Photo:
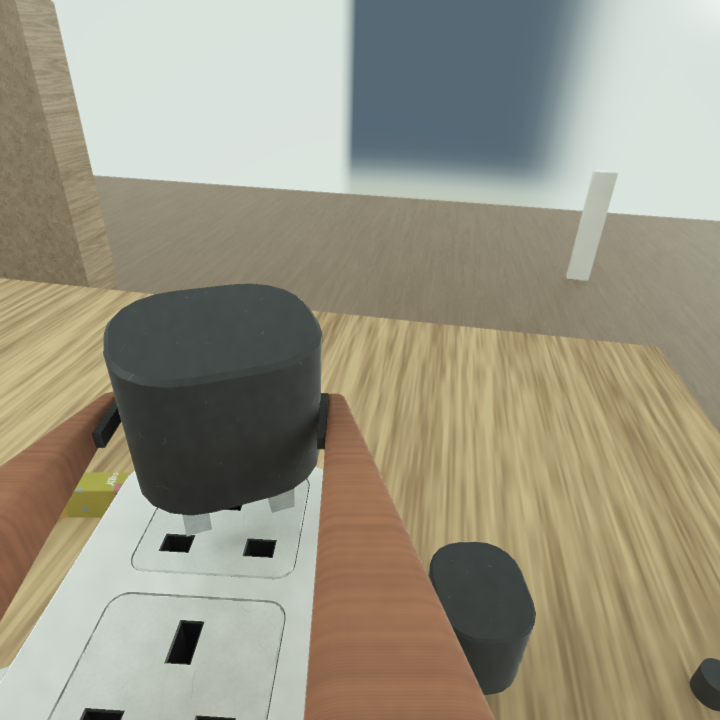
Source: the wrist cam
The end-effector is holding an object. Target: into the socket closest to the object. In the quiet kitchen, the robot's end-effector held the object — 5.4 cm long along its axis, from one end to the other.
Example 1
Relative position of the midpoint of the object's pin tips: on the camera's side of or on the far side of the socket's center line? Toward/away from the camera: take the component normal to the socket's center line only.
far side
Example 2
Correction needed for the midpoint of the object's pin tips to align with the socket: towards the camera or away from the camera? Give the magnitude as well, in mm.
3.5 mm towards
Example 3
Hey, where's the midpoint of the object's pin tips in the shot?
(234, 490)
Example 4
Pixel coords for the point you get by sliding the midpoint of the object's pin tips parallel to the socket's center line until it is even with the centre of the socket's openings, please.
(236, 506)
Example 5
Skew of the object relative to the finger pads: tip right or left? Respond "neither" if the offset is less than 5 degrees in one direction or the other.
neither
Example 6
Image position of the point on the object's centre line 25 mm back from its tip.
(226, 423)
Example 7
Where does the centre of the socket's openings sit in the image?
(228, 517)
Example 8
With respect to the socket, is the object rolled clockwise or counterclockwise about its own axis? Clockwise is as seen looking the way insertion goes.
counterclockwise
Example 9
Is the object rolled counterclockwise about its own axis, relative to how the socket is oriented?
yes
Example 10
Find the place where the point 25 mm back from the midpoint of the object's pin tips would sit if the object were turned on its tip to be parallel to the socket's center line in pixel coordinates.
(225, 418)
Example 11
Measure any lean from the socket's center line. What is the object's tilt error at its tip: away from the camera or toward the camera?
The tip is off by 4° away from the camera.
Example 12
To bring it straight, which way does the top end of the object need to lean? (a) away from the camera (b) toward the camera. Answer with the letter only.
a
